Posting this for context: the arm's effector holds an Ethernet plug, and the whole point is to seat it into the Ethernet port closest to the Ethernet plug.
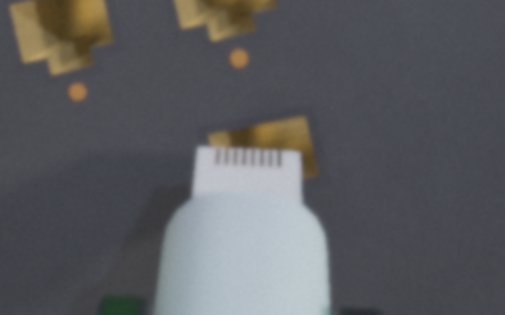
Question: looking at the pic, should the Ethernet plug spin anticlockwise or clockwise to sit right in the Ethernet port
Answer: anticlockwise

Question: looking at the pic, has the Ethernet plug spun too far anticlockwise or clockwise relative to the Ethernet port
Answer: clockwise

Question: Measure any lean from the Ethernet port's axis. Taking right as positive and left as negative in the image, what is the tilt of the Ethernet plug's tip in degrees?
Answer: -11°

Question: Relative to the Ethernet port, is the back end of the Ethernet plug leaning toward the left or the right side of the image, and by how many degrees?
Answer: Toward the right side, 11 degrees

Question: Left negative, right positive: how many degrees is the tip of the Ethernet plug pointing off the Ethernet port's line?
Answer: -11°

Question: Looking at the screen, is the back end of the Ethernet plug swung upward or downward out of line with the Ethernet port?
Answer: downward

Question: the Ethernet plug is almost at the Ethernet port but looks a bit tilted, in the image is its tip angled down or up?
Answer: its tip is angled up.

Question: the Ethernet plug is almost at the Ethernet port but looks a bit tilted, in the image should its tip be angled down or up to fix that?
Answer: its tip should be angled down.
